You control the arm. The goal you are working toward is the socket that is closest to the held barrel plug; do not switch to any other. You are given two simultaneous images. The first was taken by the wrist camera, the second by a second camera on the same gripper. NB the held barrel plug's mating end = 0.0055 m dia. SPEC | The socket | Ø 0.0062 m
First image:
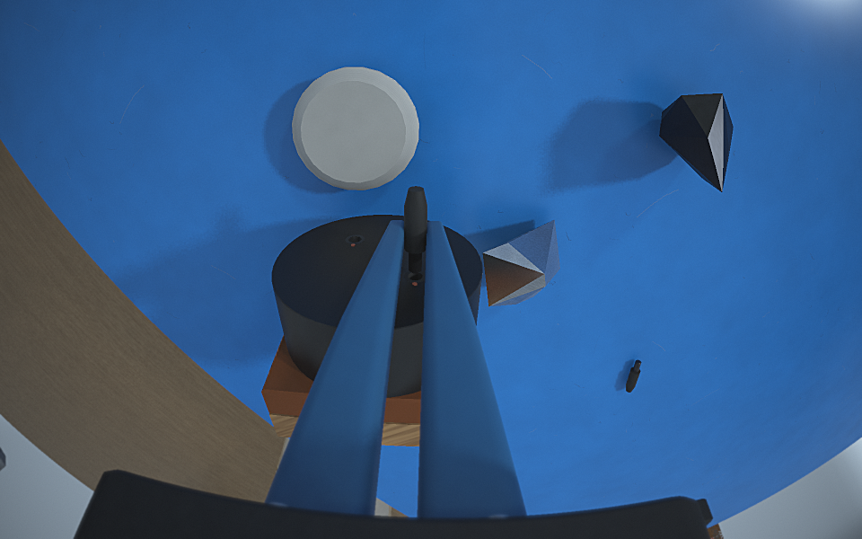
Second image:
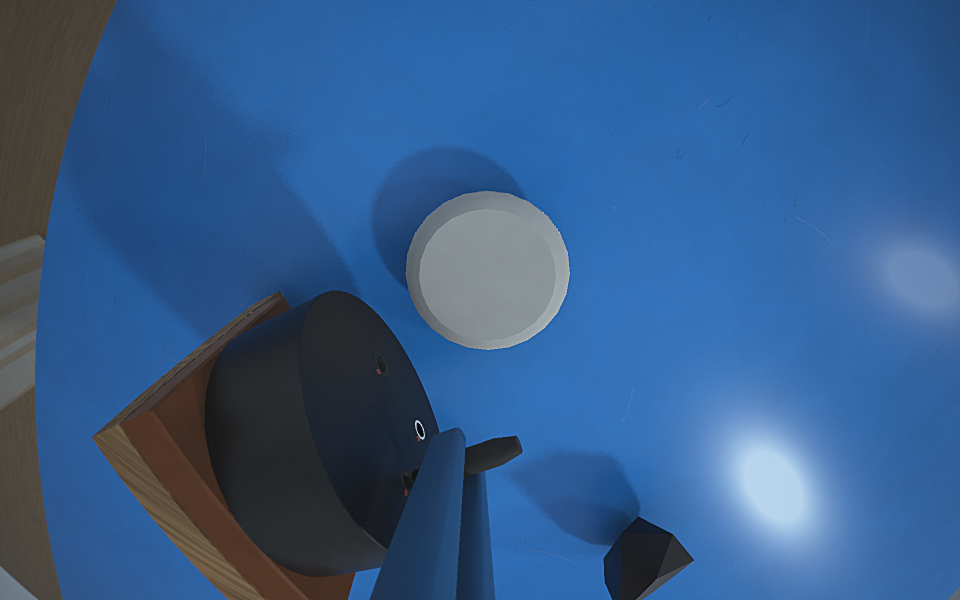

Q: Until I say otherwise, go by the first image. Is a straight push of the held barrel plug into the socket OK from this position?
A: Yes. It's lined up and straight, so push it straight in.
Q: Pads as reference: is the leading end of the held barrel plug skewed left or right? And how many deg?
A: 0°
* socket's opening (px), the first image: [415, 276]
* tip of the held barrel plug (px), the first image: [415, 271]
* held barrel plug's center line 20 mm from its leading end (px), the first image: [415, 228]
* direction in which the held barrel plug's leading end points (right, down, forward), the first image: [-0.03, 0.84, 0.54]
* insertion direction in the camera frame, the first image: [-0.03, 0.84, 0.54]
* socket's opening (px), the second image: [407, 481]
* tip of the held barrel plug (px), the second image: [414, 478]
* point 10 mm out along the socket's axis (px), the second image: [434, 473]
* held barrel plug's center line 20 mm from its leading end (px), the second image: [469, 461]
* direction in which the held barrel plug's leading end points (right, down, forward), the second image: [-0.91, 0.38, 0.15]
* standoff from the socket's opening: 0.002 m
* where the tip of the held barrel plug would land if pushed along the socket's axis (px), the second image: [407, 480]
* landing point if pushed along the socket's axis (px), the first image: [415, 275]
